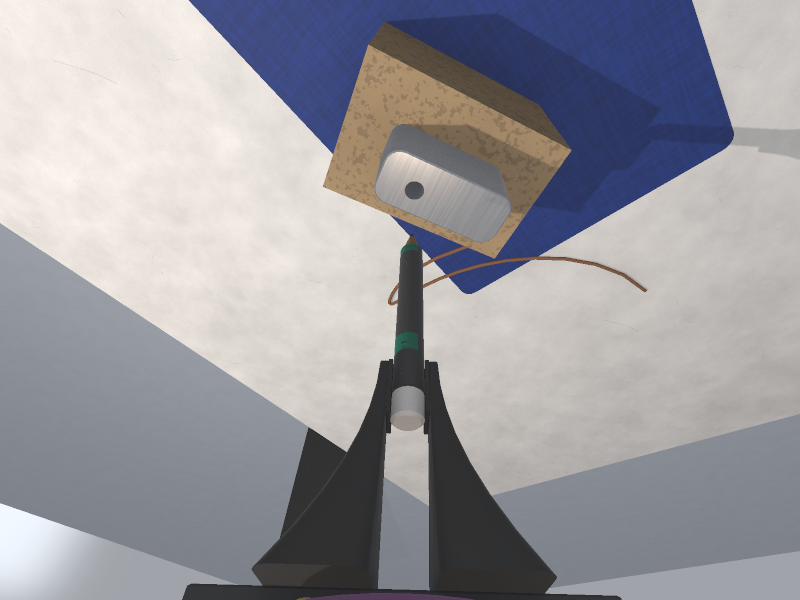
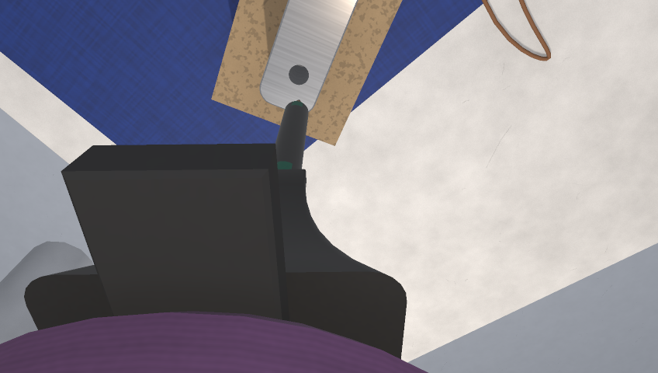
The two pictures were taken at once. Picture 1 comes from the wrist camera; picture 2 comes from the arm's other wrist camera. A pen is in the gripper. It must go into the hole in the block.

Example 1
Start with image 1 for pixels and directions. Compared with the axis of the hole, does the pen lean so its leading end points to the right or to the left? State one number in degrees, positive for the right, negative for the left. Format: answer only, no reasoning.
-1
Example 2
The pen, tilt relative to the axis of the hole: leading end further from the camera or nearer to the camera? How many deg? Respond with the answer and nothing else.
0 degrees
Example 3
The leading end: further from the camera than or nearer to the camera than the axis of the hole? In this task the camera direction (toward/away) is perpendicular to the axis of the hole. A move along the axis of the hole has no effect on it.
further
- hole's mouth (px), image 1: x=414, y=190
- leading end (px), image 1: x=412, y=234
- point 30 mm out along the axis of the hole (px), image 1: x=412, y=216
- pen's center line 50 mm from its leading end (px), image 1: x=410, y=299
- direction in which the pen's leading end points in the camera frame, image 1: [0.02, -0.66, 0.75]
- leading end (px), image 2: x=298, y=100
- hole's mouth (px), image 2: x=298, y=75
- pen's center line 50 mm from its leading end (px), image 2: x=290, y=144
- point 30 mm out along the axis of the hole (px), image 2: x=294, y=92
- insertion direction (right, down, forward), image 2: [0.00, -0.50, 0.87]
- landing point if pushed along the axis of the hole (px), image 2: x=303, y=74
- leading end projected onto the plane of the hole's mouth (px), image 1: x=414, y=195
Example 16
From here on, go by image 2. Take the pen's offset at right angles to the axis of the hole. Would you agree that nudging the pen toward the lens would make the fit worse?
Yes
